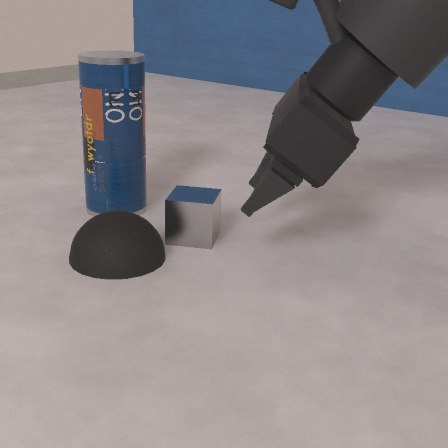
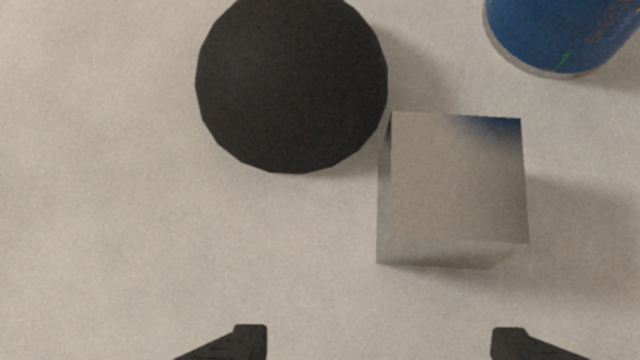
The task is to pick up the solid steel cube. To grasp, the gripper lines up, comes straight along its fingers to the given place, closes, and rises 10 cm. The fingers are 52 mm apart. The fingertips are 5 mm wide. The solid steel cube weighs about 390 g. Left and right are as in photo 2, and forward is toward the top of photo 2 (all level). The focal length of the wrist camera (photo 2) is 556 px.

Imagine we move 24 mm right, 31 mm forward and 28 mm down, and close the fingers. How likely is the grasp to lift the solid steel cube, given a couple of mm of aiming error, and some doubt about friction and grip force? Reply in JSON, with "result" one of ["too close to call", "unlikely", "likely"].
{"result": "likely"}
